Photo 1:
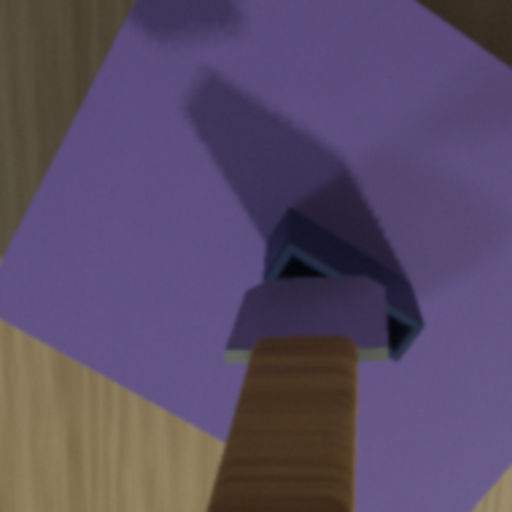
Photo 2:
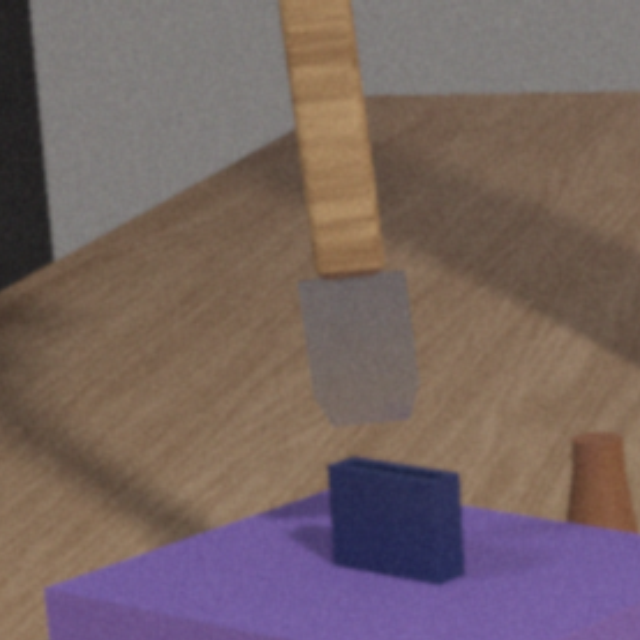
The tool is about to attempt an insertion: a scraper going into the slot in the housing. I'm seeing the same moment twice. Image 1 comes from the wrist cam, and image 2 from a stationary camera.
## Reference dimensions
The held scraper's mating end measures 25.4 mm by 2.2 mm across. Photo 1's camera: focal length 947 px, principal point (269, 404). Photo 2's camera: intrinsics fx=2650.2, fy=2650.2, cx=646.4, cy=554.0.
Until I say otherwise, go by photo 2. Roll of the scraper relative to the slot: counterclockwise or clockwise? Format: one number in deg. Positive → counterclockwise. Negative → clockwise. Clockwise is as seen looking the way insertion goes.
35
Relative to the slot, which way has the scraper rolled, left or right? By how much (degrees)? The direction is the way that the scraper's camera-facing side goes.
right, 35°
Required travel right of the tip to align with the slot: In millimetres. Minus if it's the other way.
4.5
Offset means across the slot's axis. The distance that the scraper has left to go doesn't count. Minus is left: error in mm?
-4.5 mm
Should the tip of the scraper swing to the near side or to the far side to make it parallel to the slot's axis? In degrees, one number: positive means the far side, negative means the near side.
1
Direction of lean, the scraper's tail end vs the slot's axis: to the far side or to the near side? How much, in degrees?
far side, 1°
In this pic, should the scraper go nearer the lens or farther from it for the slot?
Nearer
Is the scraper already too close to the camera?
No
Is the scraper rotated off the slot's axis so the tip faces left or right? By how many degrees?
right, 4°
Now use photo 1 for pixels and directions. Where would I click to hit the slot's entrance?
(344, 303)
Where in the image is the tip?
(317, 280)
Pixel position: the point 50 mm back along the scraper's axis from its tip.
(299, 395)
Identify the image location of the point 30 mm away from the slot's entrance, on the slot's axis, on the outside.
(352, 364)
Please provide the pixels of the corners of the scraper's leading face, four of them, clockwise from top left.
(268, 278), (366, 276), (366, 281), (269, 284)
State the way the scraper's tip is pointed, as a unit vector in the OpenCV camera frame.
[0.10, -0.45, 0.89]
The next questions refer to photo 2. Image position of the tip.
(371, 423)
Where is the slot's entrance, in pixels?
(392, 468)
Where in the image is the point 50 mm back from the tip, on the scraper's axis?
(343, 216)
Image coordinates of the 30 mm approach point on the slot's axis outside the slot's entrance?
(385, 344)
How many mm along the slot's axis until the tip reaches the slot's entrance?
9.3 mm
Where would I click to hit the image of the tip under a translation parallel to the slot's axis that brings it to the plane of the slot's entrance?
(373, 460)
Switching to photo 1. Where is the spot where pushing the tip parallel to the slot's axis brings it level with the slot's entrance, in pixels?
(316, 265)
